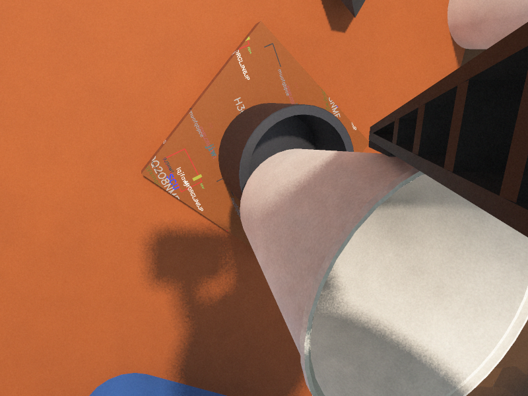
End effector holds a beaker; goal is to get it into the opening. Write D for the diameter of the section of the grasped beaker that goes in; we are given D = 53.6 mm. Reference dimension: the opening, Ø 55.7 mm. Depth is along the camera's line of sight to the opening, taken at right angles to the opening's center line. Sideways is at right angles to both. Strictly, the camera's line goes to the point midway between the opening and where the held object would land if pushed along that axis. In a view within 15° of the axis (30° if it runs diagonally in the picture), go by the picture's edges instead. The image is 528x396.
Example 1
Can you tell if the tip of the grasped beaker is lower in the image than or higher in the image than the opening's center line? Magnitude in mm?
Lower, 16.2 mm

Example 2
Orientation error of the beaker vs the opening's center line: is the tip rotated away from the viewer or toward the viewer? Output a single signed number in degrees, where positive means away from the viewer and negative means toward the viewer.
0
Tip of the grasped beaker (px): (293, 204)
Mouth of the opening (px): (300, 170)
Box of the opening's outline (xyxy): [248, 114, 347, 222]
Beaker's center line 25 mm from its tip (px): (319, 222)
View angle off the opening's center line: 30°
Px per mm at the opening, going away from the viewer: 1.7
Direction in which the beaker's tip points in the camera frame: [-0.35, -0.28, 0.89]
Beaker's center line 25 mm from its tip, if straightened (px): (319, 222)
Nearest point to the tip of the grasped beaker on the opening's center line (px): (311, 175)
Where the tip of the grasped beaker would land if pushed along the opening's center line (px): (283, 197)
